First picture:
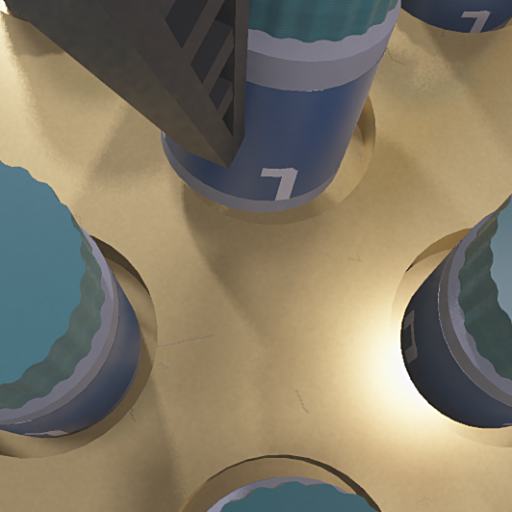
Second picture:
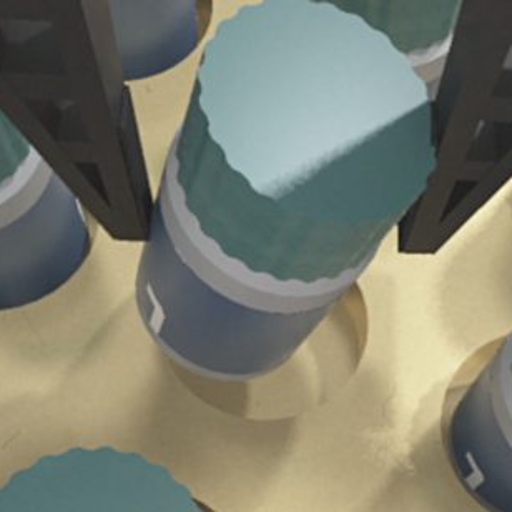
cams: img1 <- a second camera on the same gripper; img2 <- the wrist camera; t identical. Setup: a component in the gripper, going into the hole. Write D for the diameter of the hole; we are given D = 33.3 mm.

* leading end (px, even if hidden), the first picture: (251, 145)
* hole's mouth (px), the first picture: (270, 124)
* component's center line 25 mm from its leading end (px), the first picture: (280, 11)
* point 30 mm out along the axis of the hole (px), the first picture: (281, 6)
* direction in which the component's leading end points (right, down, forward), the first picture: [-0.18, 0.50, 0.85]
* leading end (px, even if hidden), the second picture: (221, 302)
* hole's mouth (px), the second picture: (264, 321)
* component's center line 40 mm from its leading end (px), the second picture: (310, 134)
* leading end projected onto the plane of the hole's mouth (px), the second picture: (223, 316)
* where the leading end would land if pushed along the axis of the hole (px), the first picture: (250, 158)
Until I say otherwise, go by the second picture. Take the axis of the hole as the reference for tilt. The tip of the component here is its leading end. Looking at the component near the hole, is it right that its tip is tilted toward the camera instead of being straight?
No
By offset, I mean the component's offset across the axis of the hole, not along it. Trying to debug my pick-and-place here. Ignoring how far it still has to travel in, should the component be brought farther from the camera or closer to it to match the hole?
Closer
